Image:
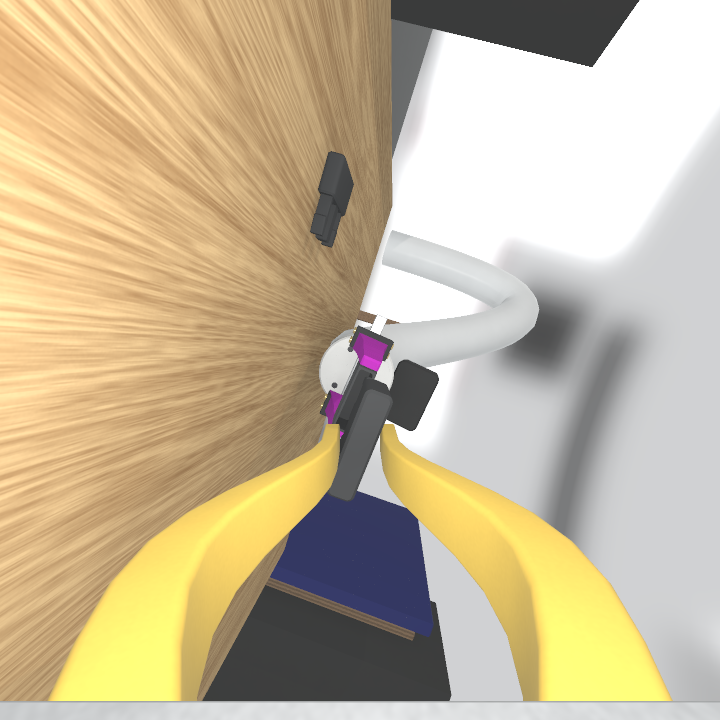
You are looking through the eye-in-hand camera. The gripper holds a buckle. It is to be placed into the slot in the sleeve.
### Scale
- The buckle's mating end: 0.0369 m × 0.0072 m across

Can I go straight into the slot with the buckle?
No. Turn the buckle 2.7° clockwise, as seen from its tail end. Shift the buckle 3.4 mm left and 6.9 mm down in the image. Then guide it straight in.
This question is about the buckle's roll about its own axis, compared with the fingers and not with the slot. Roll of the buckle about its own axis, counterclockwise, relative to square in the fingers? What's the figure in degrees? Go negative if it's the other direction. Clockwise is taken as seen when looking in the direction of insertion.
-21.3
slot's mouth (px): (353, 400)
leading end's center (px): (359, 412)
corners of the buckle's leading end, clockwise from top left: (365, 376), (379, 381), (353, 447), (339, 441)
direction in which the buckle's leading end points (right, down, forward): [0.00, -0.14, 0.99]
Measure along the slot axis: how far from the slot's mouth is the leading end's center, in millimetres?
Hard to tell when looking along the axis: about 42 to 65 mm. A side view would help.
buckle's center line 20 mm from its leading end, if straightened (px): (359, 425)
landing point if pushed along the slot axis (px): (359, 389)
